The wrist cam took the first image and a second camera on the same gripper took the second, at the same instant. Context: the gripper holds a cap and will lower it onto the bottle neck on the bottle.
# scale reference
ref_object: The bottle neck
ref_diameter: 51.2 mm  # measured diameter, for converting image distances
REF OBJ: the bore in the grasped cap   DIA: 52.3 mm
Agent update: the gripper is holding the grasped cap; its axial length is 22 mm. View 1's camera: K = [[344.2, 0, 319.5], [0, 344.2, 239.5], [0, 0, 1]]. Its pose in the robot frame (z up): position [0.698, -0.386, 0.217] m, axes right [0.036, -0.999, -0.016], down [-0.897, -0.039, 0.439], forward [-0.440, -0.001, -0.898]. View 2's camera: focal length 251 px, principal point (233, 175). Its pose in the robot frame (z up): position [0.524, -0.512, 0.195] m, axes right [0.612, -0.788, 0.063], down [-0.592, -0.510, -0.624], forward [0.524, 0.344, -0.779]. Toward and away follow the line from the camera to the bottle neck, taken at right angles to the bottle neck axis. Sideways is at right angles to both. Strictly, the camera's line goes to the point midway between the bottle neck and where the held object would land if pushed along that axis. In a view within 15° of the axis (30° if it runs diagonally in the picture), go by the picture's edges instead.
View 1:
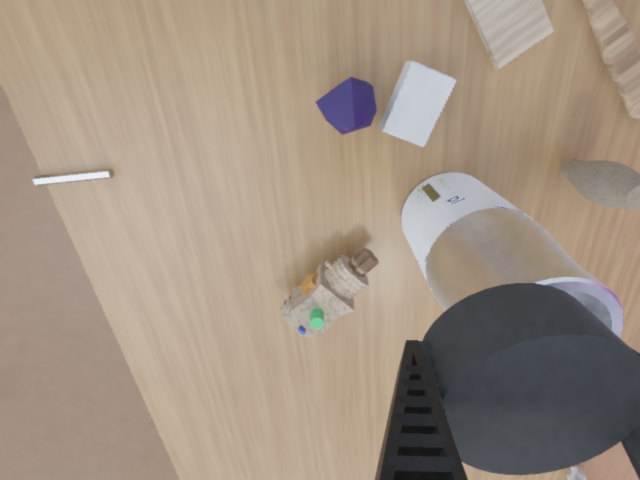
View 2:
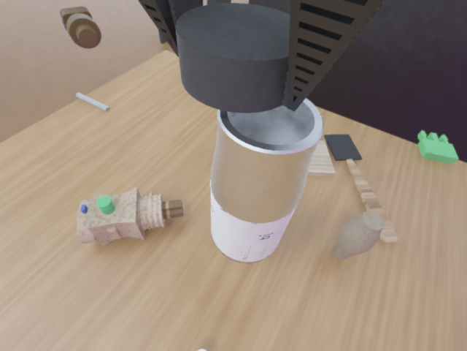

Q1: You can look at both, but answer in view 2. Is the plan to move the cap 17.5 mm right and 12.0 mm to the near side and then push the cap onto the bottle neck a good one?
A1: Yes. It's already straight, so go ahead.
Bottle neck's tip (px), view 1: (548, 339)
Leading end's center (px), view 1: (502, 353)
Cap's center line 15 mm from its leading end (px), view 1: (526, 391)
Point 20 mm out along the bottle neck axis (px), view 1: (586, 385)
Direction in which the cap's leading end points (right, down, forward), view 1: [0.02, -0.44, 0.90]
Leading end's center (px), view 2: (239, 77)
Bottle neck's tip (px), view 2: (271, 113)
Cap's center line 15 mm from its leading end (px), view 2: (242, 45)
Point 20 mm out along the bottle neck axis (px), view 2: (279, 74)
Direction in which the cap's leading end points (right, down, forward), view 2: [-0.06, 0.62, 0.78]
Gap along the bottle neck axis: 9.5 mm
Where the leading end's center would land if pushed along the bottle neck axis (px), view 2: (238, 94)
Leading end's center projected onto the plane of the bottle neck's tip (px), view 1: (490, 333)
